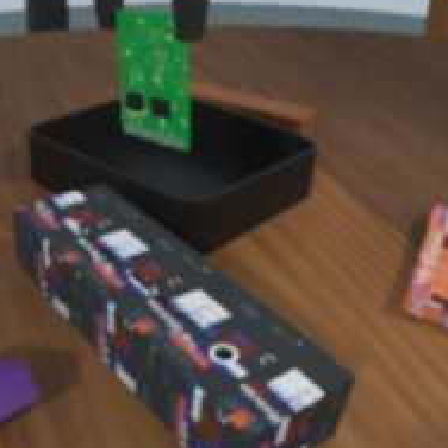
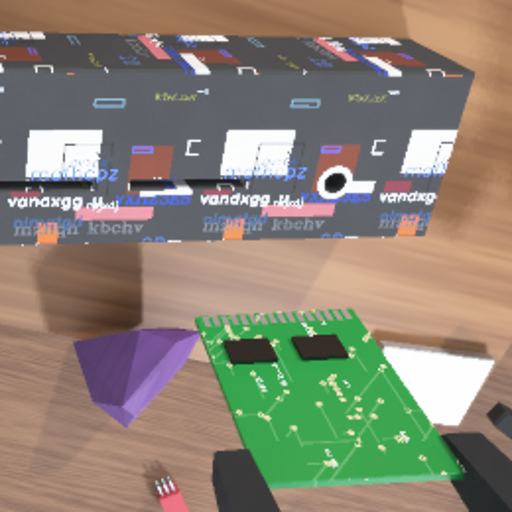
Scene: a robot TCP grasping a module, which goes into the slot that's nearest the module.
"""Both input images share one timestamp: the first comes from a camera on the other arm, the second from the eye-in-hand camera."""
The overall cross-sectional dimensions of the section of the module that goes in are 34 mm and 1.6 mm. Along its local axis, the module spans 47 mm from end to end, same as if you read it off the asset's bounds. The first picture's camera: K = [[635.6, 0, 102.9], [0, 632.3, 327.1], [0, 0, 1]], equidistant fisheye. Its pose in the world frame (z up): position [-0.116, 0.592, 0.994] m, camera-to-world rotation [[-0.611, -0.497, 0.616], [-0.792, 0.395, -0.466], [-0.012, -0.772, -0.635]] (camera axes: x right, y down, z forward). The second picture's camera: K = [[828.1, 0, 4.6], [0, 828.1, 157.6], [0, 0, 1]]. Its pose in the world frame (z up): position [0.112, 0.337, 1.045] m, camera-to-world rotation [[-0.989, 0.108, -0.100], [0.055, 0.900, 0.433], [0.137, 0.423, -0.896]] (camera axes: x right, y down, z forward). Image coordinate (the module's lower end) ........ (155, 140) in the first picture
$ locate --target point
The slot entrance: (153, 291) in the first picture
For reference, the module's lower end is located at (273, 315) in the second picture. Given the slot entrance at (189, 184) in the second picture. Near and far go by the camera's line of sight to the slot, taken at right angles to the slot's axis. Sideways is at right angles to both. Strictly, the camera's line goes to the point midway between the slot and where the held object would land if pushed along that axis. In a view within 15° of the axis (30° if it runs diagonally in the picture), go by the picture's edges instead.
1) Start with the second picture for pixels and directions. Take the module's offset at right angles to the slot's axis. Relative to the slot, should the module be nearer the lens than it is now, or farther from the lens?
Farther
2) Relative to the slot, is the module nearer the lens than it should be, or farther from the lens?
Nearer
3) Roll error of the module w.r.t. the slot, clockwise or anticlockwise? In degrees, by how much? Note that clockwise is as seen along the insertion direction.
anticlockwise, 6 deg
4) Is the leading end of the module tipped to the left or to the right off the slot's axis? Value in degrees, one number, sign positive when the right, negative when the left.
5
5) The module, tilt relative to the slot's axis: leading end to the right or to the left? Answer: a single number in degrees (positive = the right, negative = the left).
5
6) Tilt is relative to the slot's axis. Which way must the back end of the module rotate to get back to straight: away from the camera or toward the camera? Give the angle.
Away from the camera, 4°
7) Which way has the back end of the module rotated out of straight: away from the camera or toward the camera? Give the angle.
Toward the camera, 4°
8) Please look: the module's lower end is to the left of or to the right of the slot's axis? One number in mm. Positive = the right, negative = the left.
-2.3
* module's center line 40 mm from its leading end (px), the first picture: (150, 31)
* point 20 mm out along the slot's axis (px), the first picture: (155, 250)
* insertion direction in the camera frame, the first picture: [0.01, 0.77, 0.63]
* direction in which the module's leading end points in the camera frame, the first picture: [0.07, 0.83, 0.55]
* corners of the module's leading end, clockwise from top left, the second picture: (195, 316), (351, 307), (350, 313), (194, 322)
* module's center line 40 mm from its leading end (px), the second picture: (346, 451)
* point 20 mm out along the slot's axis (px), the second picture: (214, 218)
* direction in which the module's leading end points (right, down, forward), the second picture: [-0.02, -0.42, 0.91]
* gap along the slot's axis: 64.5 mm
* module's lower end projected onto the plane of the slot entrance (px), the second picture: (177, 181)
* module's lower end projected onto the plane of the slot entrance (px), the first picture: (150, 286)
